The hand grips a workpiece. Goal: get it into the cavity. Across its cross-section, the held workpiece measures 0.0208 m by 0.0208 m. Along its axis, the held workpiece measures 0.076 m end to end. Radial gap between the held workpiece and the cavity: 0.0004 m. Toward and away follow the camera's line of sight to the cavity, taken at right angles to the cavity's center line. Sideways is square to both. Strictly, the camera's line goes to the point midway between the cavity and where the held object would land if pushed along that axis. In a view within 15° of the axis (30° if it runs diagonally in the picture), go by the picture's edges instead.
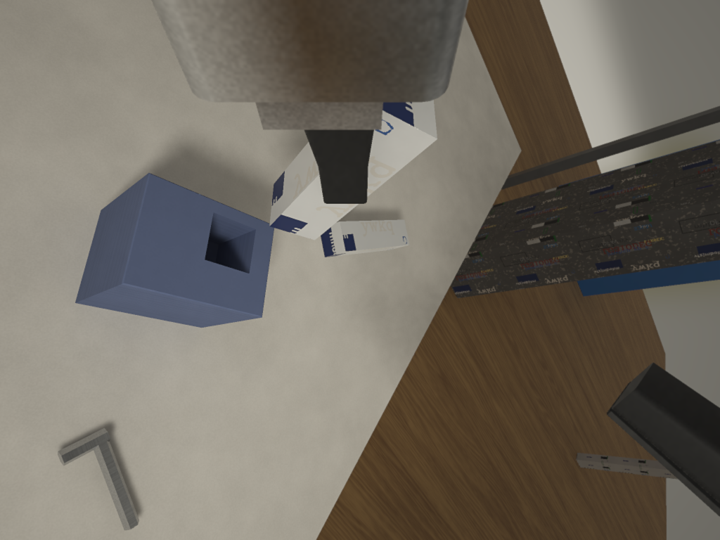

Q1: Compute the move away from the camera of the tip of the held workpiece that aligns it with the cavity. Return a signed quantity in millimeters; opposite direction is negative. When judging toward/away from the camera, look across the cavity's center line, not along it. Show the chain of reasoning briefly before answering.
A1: Tip at (294, 212), cavity at (231, 243)
Gap along the axis ≈ 25.0 mm
Pushed straight in, it lands at (260, 226)
Its miss has a component of 33.3 px farther from the camera
Scale that way ≈ 1.83 px/mm
Offset = 33.3 / 1.83 = 18.2 mm
Answer: -18.2
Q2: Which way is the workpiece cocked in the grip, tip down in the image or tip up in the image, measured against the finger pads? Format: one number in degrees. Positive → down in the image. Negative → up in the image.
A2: 0
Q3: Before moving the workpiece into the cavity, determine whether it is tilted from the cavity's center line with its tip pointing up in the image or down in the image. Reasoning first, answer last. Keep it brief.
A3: Tip at (294, 212)
50 mm back along its center line: (359, 146)
If it were straight, that would be at (384, 175)
The difference has a component of 35.2 px up in the image
At about 2.96 px/mm, that's 35.2 / 2.96 = 11.9 mm
Its rear end leans asin(11.9 / 50) = 14° that way, so its tip points down in the image
Answer: down
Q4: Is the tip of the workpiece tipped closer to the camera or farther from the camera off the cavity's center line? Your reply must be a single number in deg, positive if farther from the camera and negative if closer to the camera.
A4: 6
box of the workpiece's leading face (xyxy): [269, 183, 316, 240]
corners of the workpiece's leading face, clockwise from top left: (273, 183), (316, 199), (314, 240), (269, 226)
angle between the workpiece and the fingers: 34 degrees
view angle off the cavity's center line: 34 degrees
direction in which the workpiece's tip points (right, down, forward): [-0.56, 0.34, 0.75]
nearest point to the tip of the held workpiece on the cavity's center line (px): (265, 230)
